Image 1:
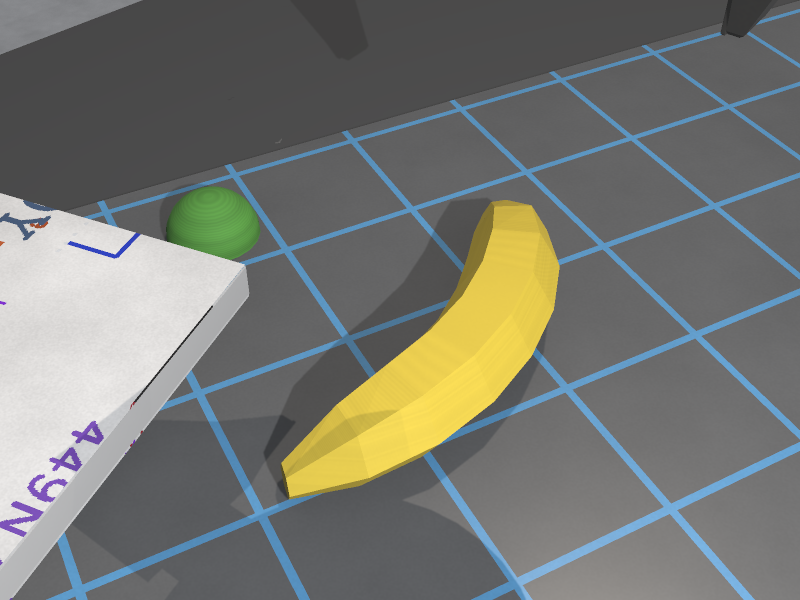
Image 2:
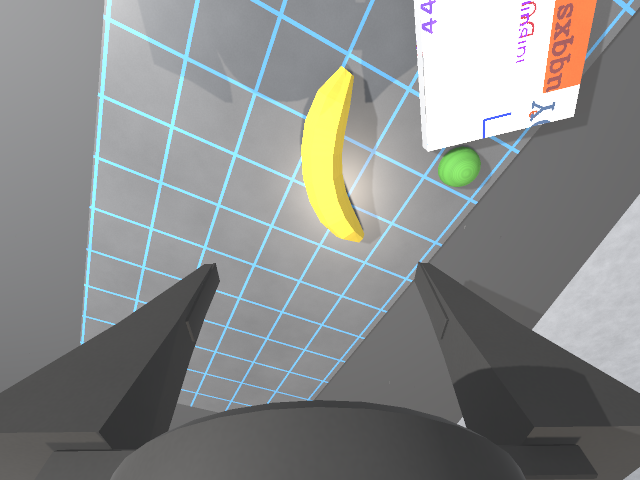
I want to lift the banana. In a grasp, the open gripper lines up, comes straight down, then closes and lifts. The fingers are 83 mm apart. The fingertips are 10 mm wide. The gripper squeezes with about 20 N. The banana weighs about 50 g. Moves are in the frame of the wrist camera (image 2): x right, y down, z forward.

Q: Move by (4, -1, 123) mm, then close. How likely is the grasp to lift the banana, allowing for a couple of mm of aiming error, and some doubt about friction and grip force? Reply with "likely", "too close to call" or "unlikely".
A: unlikely

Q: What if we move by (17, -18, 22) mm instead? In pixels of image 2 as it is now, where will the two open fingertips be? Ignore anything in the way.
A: (267, 231) and (435, 230)

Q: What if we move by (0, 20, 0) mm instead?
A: (218, 320) and (415, 318)

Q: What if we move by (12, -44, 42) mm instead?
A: (264, 185) and (412, 185)

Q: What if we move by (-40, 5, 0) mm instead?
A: (122, 285) and (320, 283)
